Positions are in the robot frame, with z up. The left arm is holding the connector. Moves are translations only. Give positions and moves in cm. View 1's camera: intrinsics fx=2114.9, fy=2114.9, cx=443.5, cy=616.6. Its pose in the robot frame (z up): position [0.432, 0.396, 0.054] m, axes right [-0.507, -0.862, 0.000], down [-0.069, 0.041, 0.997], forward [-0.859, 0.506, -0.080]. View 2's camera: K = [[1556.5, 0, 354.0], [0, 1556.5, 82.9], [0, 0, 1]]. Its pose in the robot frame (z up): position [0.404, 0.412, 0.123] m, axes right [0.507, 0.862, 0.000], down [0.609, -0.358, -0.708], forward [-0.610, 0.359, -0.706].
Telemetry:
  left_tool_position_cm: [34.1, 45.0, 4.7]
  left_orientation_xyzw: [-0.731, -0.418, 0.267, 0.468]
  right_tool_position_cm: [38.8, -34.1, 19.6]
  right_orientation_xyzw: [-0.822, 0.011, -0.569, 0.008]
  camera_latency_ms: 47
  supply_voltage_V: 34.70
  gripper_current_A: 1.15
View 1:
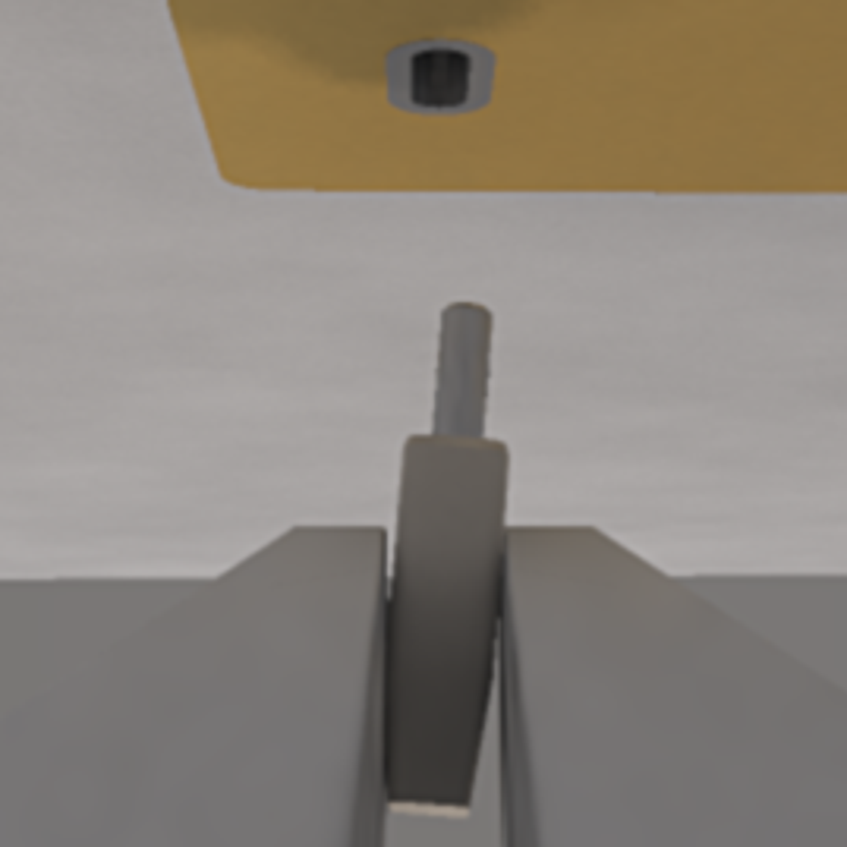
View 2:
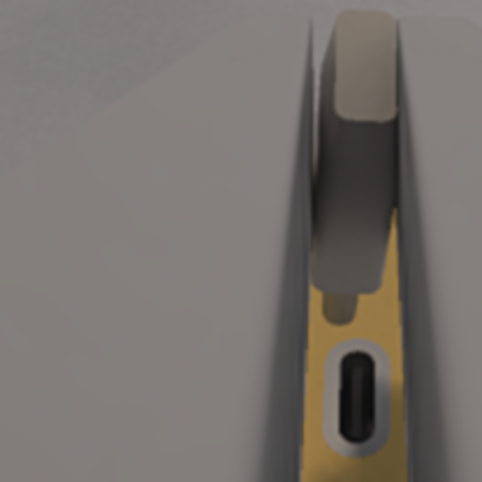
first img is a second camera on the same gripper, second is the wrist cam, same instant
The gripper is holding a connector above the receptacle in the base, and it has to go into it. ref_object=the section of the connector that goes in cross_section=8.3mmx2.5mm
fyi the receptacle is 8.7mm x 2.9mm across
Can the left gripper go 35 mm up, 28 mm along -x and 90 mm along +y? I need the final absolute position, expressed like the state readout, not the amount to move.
[31.3, 54.0, 8.2]
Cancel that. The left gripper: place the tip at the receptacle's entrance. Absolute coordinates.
[34.4, 45.0, 3.5]
